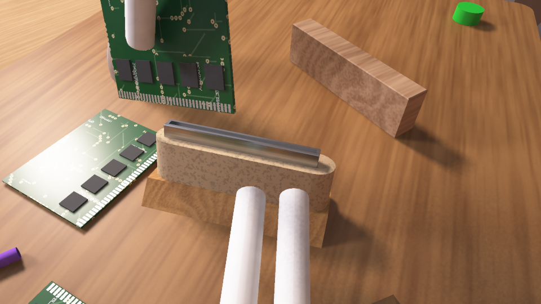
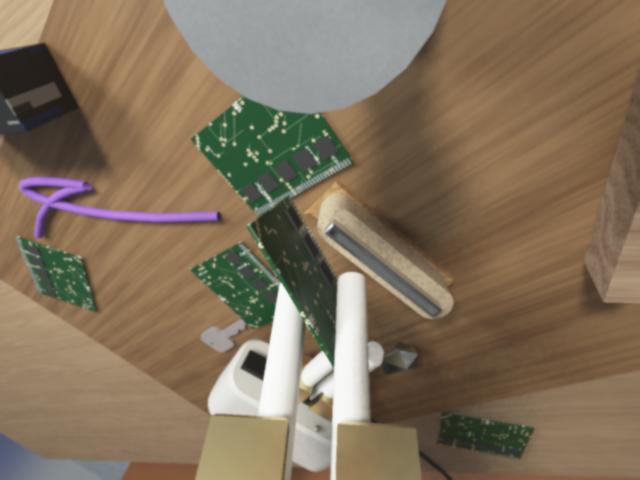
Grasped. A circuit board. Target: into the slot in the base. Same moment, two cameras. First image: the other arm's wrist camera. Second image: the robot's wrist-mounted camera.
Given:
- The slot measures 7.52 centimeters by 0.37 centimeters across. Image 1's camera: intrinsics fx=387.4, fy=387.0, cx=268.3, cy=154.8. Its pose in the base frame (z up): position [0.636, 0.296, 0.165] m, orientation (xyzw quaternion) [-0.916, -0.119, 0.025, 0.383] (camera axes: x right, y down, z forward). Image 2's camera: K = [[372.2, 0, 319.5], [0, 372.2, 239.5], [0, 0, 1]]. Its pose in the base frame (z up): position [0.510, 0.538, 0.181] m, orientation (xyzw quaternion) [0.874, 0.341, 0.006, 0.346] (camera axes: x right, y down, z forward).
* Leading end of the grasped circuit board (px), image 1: (171, 104)
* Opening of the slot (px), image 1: (241, 136)
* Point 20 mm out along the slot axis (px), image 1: (244, 98)
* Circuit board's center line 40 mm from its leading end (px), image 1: (159, 14)
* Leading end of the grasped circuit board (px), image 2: (326, 262)
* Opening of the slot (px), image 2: (385, 273)
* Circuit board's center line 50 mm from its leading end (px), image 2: (311, 308)
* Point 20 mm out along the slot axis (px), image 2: (390, 295)
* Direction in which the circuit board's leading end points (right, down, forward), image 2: [0.13, -0.27, 0.95]
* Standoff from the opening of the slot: 13.8 mm
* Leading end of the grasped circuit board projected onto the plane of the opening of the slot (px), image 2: (327, 248)
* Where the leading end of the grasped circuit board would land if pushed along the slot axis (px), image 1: (172, 131)

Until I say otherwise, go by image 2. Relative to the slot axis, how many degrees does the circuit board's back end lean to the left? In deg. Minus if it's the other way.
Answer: 3

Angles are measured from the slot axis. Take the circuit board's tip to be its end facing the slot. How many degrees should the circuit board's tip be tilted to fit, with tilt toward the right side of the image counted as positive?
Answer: -3°

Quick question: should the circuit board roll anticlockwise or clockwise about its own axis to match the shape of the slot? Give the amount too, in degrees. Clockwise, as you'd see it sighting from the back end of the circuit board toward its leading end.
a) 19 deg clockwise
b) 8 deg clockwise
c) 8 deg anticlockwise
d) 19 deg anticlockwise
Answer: d

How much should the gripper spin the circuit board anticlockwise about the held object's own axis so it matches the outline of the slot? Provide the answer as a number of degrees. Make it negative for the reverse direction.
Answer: 19

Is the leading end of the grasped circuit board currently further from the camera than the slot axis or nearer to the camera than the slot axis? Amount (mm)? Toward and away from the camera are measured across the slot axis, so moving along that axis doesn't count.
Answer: Nearer, 16.9 mm

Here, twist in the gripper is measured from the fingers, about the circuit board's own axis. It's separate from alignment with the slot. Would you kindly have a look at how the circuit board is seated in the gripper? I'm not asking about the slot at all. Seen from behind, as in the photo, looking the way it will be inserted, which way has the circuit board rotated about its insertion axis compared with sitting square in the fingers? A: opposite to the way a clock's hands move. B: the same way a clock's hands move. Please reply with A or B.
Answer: A

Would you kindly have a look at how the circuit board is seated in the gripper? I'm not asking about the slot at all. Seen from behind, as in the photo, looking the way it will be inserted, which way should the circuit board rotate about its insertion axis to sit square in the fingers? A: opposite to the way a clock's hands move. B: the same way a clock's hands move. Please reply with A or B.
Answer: B

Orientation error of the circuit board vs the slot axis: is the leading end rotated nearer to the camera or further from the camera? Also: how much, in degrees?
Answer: Further, 11 deg

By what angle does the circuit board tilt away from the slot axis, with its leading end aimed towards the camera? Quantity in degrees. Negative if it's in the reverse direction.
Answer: -11

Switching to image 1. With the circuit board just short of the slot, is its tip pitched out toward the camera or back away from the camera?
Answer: Out toward the camera

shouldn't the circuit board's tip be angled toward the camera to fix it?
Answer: no
